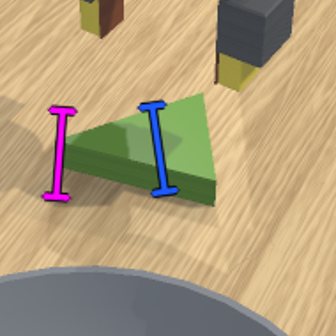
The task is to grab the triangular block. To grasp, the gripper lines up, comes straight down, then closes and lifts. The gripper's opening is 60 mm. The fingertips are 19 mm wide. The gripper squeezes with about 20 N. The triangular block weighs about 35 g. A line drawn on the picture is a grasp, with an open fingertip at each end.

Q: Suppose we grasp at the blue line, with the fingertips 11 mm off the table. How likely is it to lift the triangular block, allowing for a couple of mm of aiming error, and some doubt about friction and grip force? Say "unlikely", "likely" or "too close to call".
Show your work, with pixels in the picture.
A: Open fingertips: [152, 106] and [164, 191]
Way in: clear.
The fingers overlap it by 6 mm from their tips.
Width at the pads: 48 mm
Once gripped, the pads press on it about 25° from head-on.
Weight: about 35 g
Center of mass: [157, 149], 1 mm horizontally from the middle of where it's gripped
The pads can hold that.
Answer: likely
